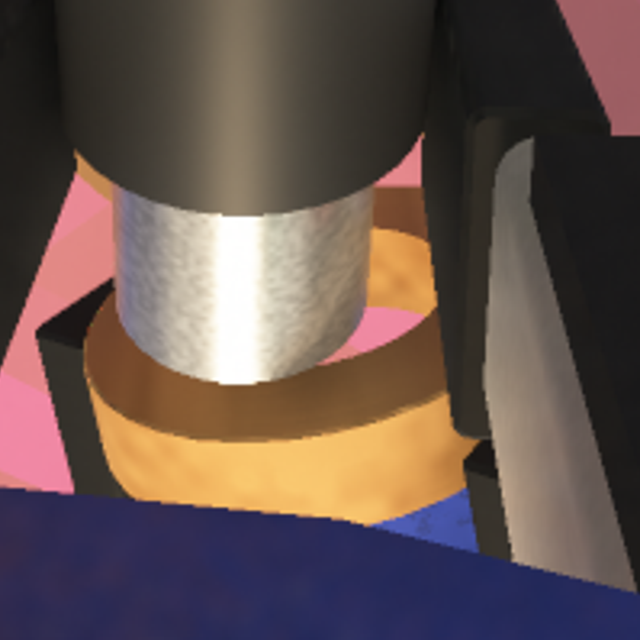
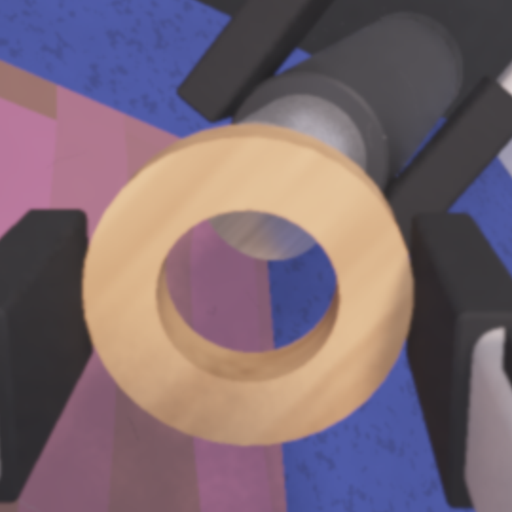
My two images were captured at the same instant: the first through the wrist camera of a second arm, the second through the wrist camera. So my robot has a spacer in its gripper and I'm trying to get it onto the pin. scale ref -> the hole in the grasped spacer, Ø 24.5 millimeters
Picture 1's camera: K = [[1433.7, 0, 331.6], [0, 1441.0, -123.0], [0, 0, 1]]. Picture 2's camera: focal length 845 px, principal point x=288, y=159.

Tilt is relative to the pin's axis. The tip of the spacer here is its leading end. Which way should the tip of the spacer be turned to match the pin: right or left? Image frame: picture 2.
Right
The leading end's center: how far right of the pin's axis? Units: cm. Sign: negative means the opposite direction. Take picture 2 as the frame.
0.07
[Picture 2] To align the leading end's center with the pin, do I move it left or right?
left
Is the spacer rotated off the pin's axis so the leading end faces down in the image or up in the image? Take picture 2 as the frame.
down
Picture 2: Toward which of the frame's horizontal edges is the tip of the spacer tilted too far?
Toward the bottom edge
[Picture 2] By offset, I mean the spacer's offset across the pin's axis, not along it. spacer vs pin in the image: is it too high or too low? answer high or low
low
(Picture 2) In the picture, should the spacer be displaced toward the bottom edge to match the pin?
No
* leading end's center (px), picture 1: x=317, y=292
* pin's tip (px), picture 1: x=242, y=286
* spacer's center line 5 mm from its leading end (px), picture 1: x=327, y=341
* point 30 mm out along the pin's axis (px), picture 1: x=238, y=531
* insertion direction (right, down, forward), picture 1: [0.04, -0.89, -0.45]
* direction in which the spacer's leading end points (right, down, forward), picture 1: [-0.18, -0.96, -0.21]
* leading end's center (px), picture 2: x=251, y=274
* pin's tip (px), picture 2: x=263, y=192
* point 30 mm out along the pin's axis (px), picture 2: x=170, y=272
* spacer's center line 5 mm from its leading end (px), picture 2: x=249, y=287
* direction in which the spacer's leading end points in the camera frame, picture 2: [0.01, -0.23, 0.97]
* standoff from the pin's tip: 0.72 cm
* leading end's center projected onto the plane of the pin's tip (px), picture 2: x=268, y=255
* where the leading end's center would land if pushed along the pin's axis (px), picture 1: x=320, y=231
